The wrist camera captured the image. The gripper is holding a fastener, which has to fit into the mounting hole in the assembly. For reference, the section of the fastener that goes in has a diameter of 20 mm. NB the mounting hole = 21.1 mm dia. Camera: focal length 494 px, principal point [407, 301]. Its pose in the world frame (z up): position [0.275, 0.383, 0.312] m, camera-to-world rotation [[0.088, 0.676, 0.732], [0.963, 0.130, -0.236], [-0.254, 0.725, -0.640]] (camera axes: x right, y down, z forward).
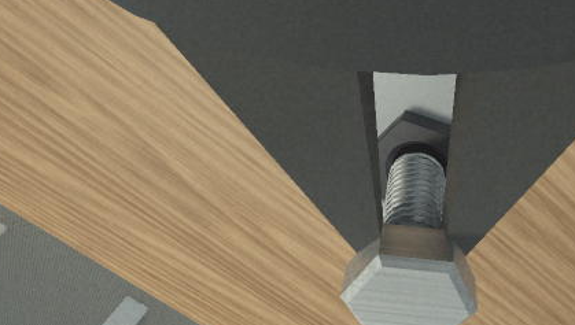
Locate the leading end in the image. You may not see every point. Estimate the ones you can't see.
[416, 177]

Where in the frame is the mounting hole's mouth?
[419, 173]

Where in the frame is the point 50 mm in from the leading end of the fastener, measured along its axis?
[411, 274]

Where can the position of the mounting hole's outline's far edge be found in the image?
[410, 195]

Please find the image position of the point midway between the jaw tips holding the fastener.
[412, 263]

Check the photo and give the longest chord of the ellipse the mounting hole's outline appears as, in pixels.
60 px

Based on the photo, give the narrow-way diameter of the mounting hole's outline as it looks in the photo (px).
49 px

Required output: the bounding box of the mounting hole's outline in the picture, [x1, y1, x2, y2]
[390, 146, 448, 198]

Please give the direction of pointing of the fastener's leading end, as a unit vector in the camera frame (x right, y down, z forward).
[0.05, -0.71, 0.70]

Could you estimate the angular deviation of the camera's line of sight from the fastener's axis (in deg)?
31.3 deg

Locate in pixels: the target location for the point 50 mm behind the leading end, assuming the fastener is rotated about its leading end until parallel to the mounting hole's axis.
[373, 277]

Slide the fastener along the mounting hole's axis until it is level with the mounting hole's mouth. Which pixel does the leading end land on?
[419, 170]

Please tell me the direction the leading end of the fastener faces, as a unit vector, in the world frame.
[0.04, -0.21, -0.98]

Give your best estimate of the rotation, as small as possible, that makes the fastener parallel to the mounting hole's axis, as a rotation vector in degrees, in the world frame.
[12, 2, 0]

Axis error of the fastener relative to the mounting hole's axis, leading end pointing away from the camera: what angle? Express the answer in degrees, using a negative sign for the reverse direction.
7.0

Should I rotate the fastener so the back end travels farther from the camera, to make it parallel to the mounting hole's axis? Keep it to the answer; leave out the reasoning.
Yes

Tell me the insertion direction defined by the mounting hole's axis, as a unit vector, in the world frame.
[0.00, 0.00, -1.00]

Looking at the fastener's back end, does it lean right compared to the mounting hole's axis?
Yes

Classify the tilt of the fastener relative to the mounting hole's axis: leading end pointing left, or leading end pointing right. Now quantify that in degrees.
Left, 10.4 deg

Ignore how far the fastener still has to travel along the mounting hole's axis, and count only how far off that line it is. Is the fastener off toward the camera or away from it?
toward

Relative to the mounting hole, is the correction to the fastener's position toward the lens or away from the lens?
Away from the lens

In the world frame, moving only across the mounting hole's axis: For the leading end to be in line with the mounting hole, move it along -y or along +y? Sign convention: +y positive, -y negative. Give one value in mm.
-0.3
